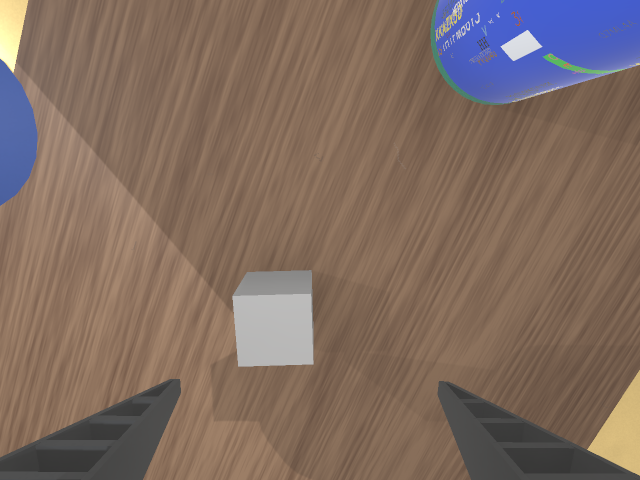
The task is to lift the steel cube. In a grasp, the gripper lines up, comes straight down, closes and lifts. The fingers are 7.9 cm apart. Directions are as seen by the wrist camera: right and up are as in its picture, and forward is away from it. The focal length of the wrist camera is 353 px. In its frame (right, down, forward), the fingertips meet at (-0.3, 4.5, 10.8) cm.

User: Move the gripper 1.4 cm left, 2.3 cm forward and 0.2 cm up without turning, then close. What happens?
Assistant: It's held firmly, and lifts cleanly.
